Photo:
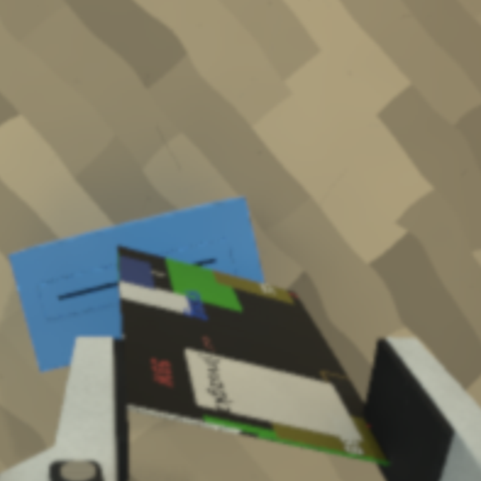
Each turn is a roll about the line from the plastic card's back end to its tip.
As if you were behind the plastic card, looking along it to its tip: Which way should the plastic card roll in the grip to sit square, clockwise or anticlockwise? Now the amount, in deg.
Anticlockwise, 15°
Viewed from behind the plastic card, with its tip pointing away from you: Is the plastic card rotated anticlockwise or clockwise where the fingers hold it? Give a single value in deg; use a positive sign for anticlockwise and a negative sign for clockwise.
-15
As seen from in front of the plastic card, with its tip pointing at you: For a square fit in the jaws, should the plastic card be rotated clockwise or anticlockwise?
Clockwise
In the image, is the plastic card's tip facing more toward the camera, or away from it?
Away
